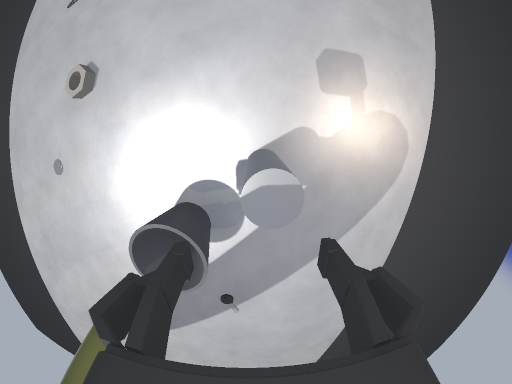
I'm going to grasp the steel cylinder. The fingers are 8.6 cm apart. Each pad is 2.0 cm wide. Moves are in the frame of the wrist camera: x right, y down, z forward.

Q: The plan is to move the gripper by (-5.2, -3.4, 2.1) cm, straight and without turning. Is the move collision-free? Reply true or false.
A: false

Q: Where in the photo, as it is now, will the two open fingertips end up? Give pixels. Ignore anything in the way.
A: (140, 203) and (243, 201)
